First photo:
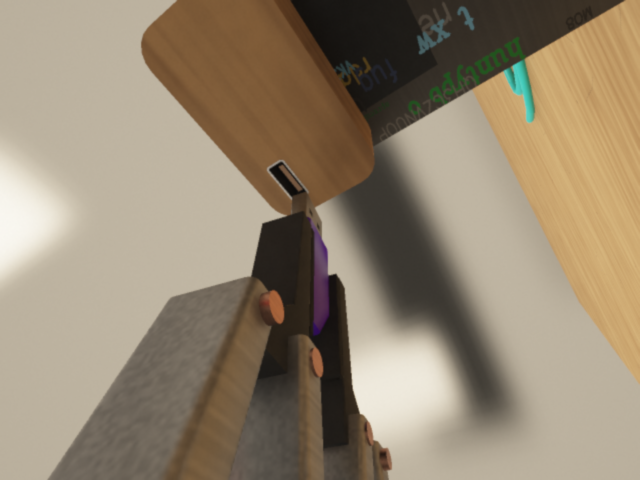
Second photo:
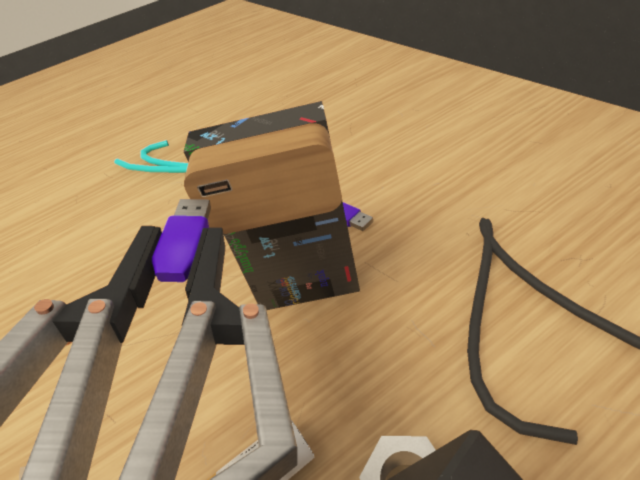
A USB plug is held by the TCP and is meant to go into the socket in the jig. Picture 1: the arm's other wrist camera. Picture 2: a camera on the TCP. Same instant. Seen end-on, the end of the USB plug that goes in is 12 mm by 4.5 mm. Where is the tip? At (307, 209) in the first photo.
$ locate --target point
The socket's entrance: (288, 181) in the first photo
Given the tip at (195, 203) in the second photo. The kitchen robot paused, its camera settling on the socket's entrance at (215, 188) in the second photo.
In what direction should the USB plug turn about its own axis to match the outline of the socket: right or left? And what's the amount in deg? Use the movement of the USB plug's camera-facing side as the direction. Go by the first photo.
left, 13°
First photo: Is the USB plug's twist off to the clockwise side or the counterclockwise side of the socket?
clockwise
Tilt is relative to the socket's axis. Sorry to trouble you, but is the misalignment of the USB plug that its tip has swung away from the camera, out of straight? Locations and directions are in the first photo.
No
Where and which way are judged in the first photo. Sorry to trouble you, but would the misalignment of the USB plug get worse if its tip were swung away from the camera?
No
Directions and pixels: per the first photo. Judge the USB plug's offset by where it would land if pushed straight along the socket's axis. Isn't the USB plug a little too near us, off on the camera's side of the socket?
No
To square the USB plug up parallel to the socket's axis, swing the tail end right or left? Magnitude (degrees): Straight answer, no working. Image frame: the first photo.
left, 3°
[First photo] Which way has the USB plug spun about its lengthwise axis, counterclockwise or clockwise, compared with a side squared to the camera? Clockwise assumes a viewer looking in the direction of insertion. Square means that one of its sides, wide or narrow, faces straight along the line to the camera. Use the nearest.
counterclockwise
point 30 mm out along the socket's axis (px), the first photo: (275, 246)
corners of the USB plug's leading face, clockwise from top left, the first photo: (291, 195), (306, 191), (322, 221), (308, 225)
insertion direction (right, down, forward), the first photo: [0.04, -0.62, 0.78]
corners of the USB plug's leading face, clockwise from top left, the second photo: (179, 198), (209, 199), (211, 208), (181, 207)
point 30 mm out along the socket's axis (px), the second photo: (207, 237)
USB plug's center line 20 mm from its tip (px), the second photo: (184, 237)
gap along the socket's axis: 5.4 mm
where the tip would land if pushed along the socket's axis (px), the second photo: (197, 195)
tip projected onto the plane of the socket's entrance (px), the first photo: (308, 198)
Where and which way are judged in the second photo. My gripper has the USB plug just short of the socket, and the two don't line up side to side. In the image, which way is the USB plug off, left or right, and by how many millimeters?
Left, 6.5 mm
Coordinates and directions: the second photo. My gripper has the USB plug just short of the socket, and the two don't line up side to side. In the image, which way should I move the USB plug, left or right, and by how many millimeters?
Right, 6.5 mm
